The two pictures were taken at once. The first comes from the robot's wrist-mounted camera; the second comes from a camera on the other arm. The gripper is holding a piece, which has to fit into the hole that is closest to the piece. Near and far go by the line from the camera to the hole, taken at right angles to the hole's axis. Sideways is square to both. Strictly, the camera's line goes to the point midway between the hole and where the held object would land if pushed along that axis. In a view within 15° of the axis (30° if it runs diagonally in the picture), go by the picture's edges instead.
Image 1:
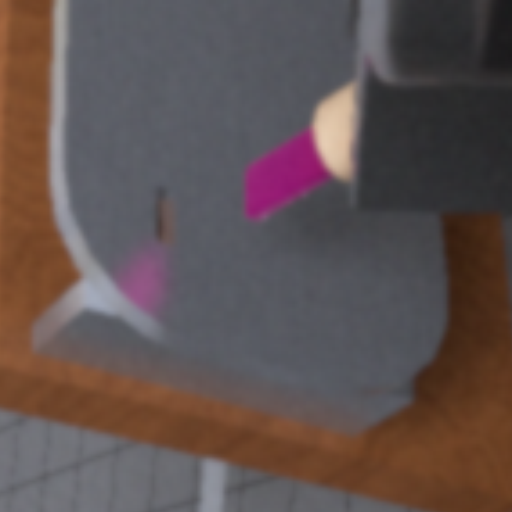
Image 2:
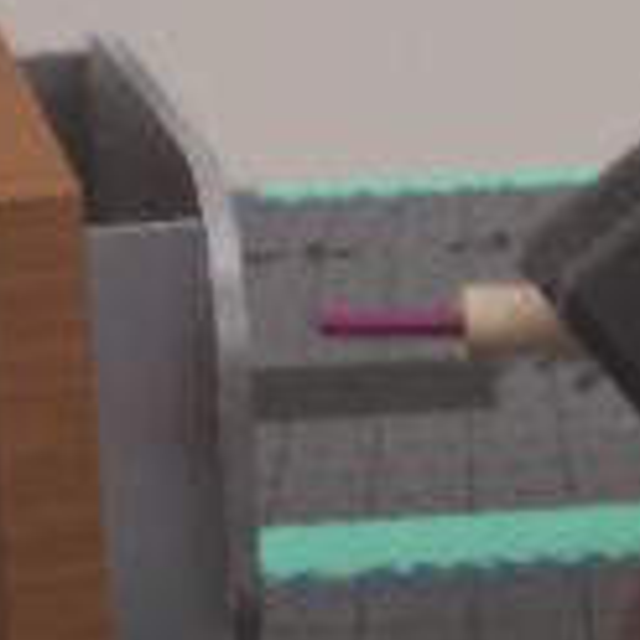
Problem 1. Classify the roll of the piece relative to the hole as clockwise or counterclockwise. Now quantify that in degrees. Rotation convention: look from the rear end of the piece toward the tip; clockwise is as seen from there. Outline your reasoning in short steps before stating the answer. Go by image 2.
Across its tip, its midline runs from (317,332) to (318,316)
Matched to the hole, that would run from (317,332) to (318,316)
So it's rolled about 0°
So: 0°

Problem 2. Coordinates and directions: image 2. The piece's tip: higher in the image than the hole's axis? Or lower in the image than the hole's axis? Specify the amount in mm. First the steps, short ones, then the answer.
Tip at (317,324), hole at (226,282)
Gap along the axis ≈ 6.9 mm
Pushed straight in, it lands at (230,333)
Its miss has a component of 51.0 px down in the image
Scale that way ≈ 12.6 px/mm
Offset = 51.0 / 12.6 = 4.0 mm
So: 4.0 mm lower

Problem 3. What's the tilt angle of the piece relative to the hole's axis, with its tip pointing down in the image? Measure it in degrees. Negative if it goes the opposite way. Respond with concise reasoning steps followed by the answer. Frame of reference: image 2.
Tip at (317,324)
10 mm back along its center line: (443,323)
If it were straight, that would be at (441,311)
The difference has a component of 11.5 px down in the image
At about 12.36 px/mm, that's 11.5 / 12.36 = 0.9 mm
Its rear end leans asin(0.9 / 10) = 5° that way, so its tip points up in the image
So: -5
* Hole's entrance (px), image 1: (166,215)
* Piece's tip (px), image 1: (251,194)
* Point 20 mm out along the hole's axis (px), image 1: (303,98)
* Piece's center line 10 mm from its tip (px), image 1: (330,146)
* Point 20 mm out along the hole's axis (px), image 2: (475,258)
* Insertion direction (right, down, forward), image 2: [-0.95, 0.07, -0.29]
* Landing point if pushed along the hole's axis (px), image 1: (206,231)
